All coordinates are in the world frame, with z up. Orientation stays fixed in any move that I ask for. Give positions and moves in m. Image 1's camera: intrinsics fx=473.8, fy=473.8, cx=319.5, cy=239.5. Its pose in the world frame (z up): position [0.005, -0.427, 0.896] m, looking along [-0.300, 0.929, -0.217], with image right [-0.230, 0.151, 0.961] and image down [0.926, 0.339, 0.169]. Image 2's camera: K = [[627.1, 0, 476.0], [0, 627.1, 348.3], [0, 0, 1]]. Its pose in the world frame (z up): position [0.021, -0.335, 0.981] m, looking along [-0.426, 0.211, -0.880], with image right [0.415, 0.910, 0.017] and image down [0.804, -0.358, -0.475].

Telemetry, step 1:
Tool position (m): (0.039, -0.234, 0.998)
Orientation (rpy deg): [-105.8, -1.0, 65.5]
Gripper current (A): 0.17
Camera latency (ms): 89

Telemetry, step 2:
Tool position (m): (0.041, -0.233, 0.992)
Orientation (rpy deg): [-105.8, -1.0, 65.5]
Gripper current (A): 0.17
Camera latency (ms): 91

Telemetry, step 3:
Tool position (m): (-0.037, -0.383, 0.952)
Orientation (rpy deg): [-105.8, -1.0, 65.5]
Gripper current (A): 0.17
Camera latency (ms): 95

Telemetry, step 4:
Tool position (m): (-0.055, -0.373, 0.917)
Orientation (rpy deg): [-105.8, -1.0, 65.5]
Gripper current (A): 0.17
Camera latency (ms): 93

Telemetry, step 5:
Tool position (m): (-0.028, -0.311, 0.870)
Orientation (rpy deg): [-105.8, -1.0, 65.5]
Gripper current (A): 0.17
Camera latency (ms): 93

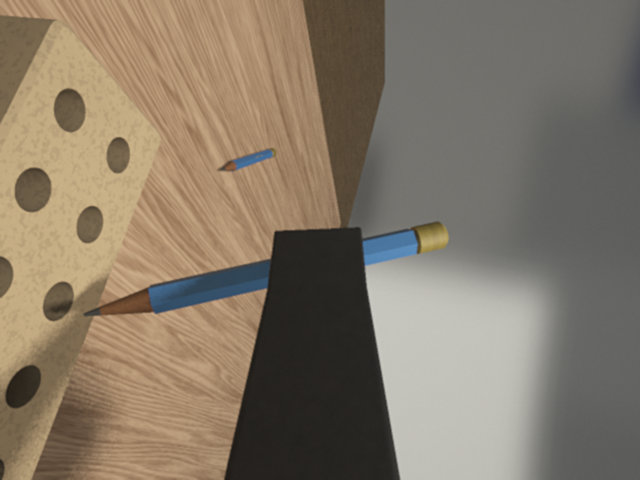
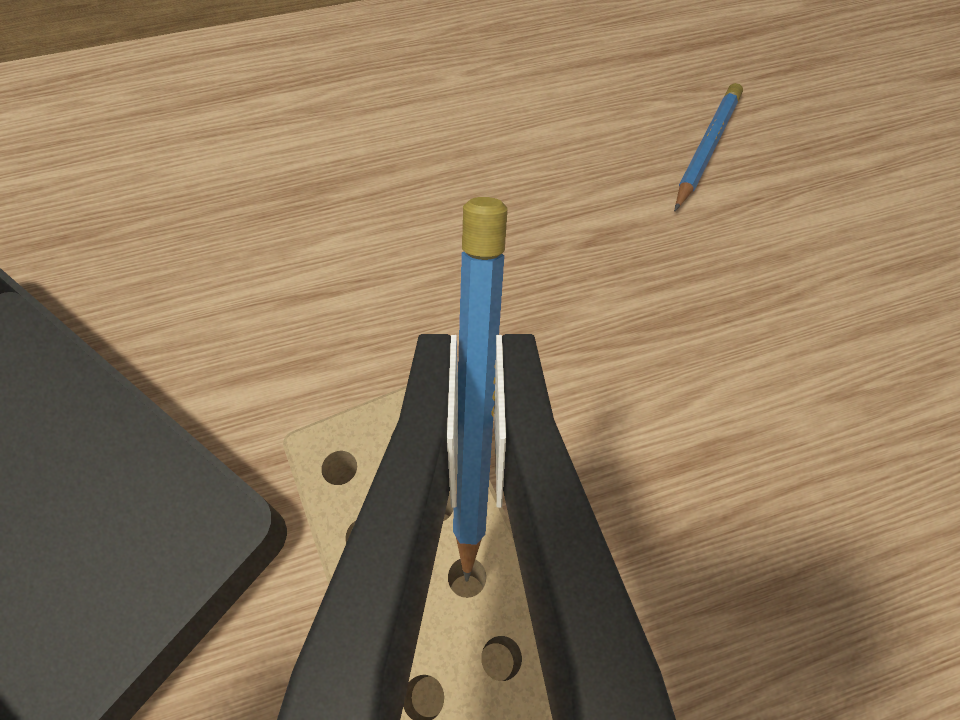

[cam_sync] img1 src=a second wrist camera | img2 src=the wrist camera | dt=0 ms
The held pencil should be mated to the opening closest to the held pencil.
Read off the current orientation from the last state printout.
[-105.8, -1.0, 65.5]

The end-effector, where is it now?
(-0.028, -0.311, 0.870)

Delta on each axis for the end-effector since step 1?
(-0.067, -0.077, -0.128)
